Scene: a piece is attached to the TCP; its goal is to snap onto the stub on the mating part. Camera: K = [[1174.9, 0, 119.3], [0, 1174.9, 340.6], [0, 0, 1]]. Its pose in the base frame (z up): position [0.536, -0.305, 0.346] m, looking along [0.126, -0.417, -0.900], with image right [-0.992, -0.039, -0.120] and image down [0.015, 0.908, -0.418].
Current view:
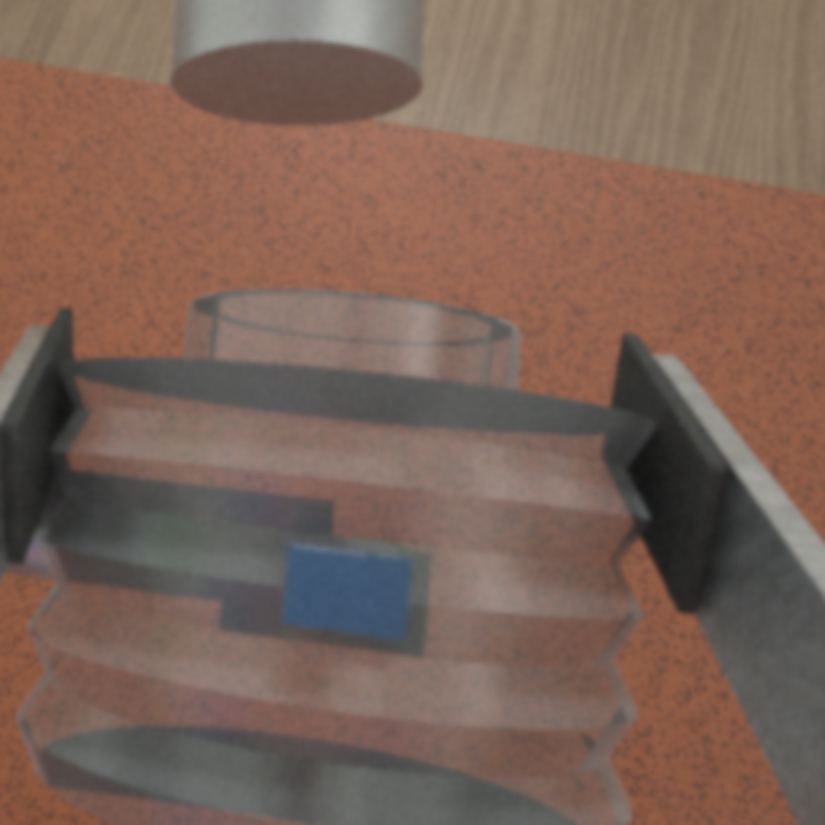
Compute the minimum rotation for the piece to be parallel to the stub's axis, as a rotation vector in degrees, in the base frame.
[0, 1, 3]
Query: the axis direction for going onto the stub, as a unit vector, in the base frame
[-0.06, -0.95, 0.29]
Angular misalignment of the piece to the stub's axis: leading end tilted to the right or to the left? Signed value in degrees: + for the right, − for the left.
3.0
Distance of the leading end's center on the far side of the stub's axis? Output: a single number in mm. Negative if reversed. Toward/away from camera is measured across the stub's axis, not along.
1.9
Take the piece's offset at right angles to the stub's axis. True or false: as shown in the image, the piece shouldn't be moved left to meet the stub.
False
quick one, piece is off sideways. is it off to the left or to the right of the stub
to the right
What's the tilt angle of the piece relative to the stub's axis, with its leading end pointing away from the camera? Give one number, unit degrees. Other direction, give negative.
-0.1
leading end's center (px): (350, 320)
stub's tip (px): (294, 87)
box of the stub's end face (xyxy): [170, 40, 422, 126]
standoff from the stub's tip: 23.9 mm
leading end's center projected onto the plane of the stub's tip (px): (359, 94)
